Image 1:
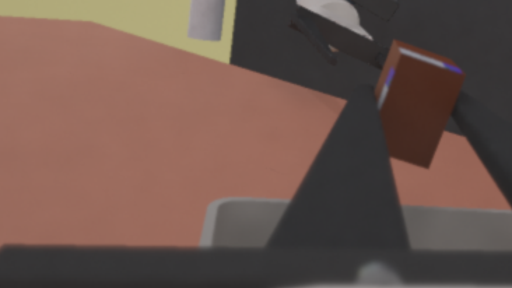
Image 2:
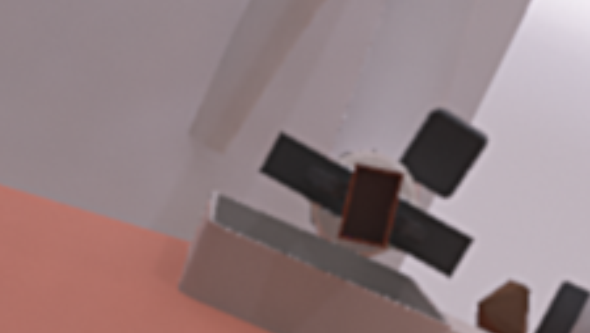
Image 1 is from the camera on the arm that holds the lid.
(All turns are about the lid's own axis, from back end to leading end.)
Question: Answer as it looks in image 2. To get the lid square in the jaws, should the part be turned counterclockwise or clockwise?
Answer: clockwise
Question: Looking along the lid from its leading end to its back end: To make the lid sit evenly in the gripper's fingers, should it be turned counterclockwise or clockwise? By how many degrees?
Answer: 17° clockwise
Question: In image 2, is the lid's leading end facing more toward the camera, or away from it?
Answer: toward
